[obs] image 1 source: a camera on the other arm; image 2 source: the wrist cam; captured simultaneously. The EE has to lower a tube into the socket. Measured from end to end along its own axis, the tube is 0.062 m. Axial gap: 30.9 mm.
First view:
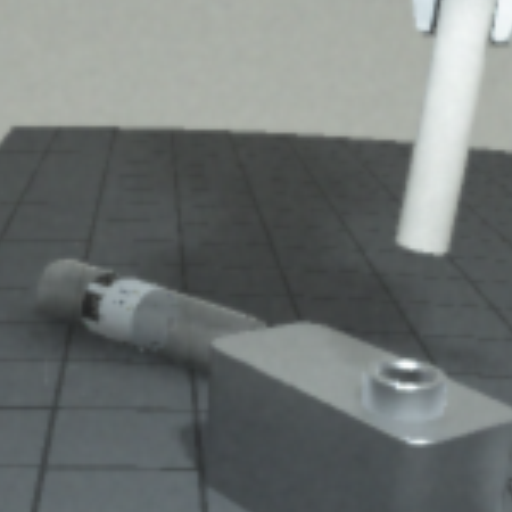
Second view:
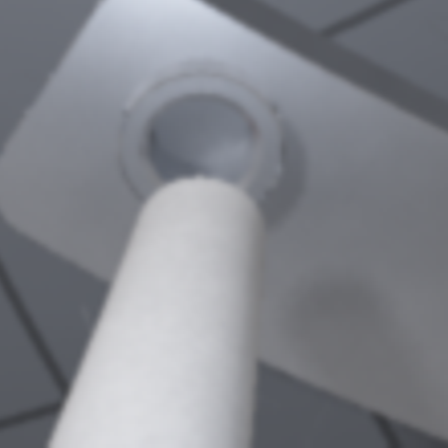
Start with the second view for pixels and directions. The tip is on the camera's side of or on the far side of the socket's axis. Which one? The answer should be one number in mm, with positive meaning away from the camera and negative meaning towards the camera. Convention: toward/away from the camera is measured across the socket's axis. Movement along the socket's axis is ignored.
0.2

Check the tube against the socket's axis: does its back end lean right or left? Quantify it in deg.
left, 4°

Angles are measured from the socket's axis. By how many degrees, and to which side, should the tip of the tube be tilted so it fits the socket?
4° to the left

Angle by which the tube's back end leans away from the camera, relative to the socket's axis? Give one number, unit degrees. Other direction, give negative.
2

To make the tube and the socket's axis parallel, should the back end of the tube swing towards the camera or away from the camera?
towards
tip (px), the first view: [421, 246]
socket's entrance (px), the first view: [406, 372]
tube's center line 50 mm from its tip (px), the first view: [463, 32]
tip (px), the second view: [201, 234]
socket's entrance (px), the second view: [201, 150]
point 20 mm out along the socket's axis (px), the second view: [201, 199]
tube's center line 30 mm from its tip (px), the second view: [168, 380]
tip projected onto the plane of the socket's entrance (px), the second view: [200, 151]
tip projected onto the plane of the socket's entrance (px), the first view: [407, 371]

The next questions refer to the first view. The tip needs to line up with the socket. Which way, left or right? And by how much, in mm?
left, 0.1 mm
